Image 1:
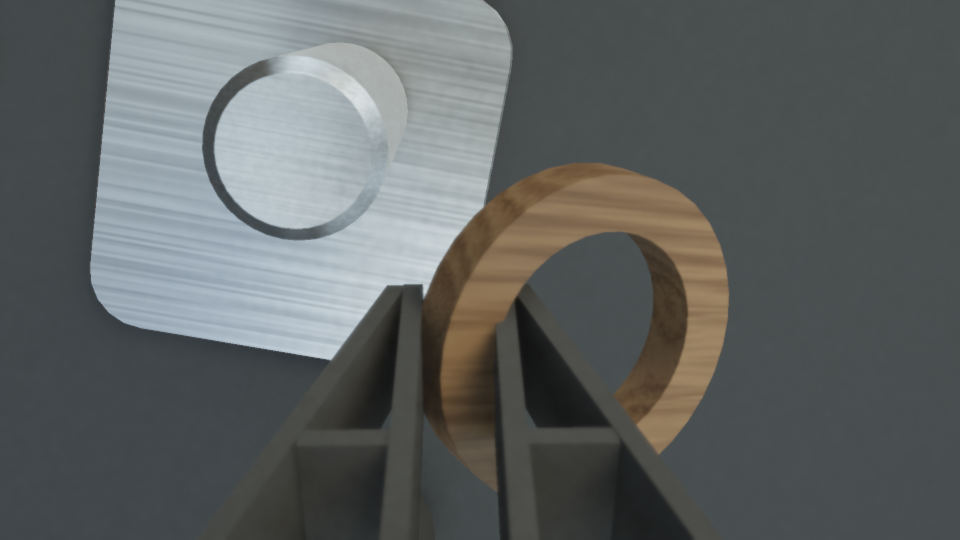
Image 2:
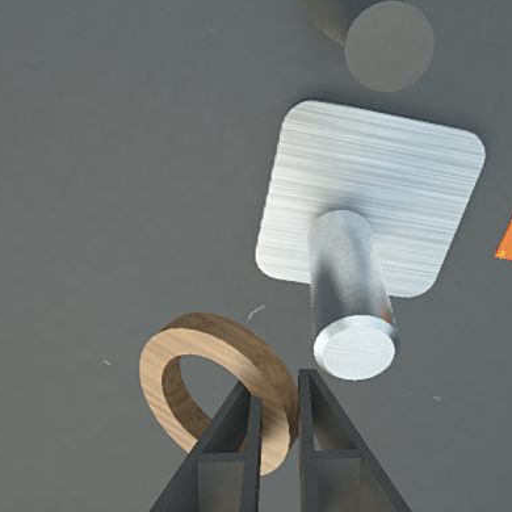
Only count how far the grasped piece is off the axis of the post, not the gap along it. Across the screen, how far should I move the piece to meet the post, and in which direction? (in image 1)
31.8 mm to the left
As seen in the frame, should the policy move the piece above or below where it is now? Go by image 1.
Above
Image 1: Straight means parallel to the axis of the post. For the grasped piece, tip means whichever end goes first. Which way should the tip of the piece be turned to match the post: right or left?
Right
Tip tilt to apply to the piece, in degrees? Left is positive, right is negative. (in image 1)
-28°
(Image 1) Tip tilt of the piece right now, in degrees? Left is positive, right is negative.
+28°
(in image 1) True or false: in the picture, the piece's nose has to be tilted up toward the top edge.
False
